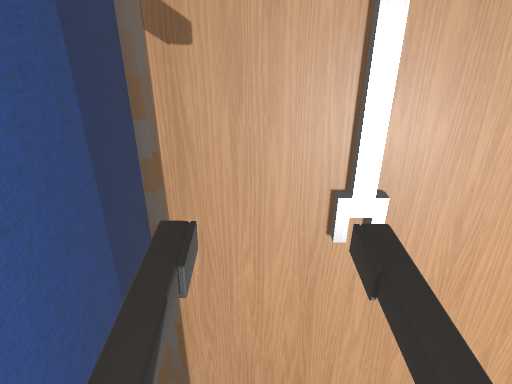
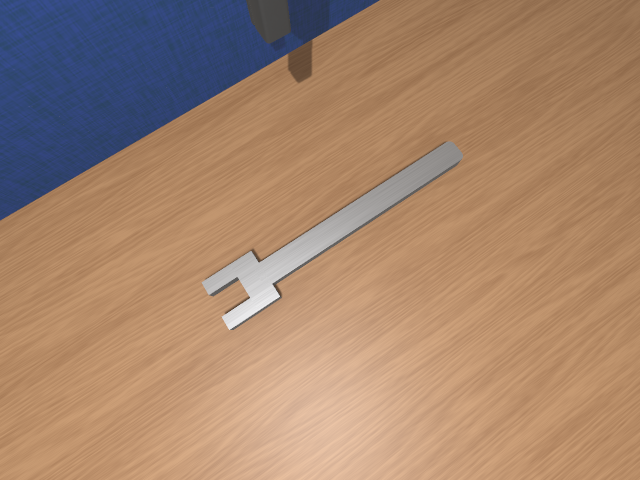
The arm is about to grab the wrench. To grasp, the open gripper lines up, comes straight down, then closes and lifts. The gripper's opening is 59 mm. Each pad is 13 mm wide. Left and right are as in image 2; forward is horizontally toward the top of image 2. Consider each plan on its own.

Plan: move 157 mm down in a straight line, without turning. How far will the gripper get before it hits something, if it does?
All the way

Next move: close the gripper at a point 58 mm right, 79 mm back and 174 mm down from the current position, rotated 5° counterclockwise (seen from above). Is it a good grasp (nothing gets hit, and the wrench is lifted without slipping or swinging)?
Yes

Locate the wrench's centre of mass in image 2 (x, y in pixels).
(331, 232)

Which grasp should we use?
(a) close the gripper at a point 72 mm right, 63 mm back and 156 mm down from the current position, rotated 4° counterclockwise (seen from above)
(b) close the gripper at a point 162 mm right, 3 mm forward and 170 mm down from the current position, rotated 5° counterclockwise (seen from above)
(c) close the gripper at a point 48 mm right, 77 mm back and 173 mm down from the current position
(c)
